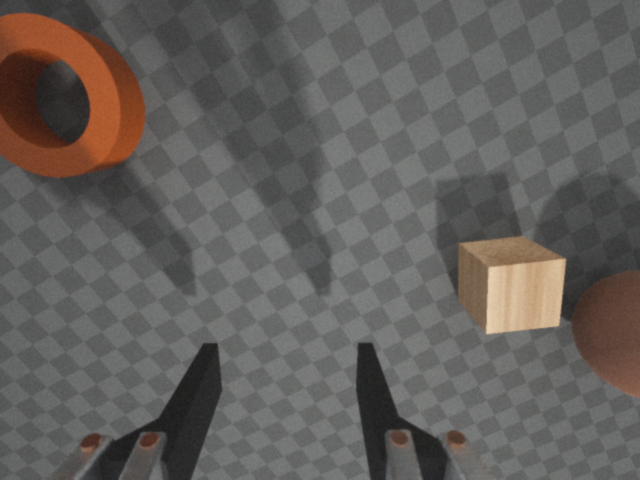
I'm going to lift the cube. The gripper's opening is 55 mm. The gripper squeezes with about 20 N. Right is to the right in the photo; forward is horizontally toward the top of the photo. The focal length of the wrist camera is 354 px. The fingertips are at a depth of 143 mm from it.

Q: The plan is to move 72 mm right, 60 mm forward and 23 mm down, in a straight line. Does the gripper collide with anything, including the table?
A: Yes

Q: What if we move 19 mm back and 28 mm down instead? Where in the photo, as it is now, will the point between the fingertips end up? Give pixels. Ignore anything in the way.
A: [293, 362]

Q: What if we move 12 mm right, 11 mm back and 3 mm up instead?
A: [318, 393]

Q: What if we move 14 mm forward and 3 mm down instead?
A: [288, 332]
